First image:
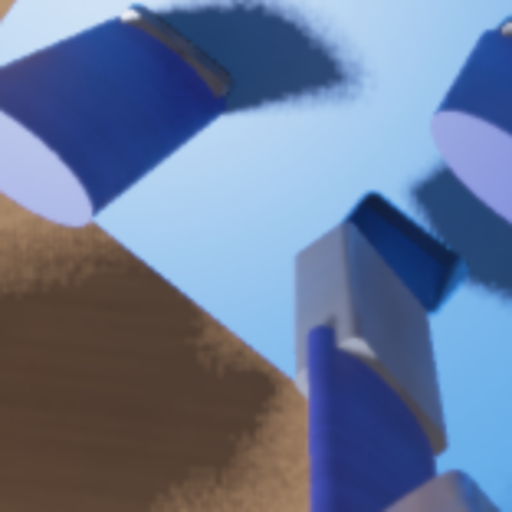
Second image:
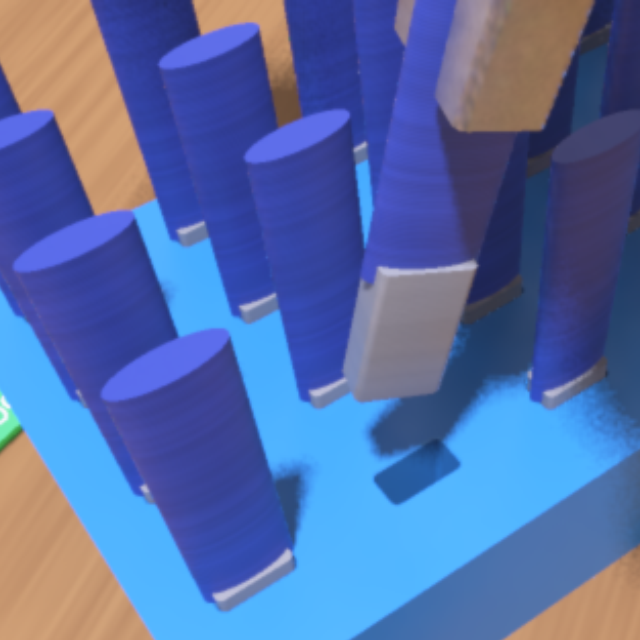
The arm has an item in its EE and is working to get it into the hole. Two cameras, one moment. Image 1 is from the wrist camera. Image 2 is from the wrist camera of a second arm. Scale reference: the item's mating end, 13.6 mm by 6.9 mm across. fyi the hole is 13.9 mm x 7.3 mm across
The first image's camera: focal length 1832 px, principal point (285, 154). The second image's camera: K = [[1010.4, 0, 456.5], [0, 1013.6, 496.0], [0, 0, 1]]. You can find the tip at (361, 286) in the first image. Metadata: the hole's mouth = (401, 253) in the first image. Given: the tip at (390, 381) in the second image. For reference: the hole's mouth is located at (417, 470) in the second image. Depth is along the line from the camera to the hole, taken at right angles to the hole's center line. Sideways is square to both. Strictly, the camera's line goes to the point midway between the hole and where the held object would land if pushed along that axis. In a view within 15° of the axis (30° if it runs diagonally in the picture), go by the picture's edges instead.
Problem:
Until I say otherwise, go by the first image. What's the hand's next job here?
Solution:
Swing the item's rear end 13.8 degrees to the left and 5.8 degrees nearer to the camera, pivoting on its tip. Roll it 15.5 degrees anticlockwise, as seen from its rear end. Move the item 0.21 cm to the right and 0.21 cm further from the camera. Then push it straight in.
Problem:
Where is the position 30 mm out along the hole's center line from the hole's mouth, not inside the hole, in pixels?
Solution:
(363, 331)
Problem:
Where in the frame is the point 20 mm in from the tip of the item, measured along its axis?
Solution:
(370, 389)
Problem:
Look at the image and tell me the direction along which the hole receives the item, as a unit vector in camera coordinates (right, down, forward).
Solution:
[0.18, -0.19, 0.97]
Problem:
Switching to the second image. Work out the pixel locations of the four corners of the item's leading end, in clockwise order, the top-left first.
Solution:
(342, 370), (423, 361), (438, 392), (356, 403)
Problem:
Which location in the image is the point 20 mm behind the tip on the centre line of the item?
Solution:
(417, 278)
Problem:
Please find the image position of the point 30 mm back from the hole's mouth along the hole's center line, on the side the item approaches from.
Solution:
(408, 356)
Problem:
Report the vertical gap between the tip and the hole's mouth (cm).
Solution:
2.44
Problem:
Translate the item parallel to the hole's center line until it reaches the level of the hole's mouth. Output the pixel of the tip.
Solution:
(399, 471)
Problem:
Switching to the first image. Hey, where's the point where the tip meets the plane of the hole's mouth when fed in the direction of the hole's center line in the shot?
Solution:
(392, 228)
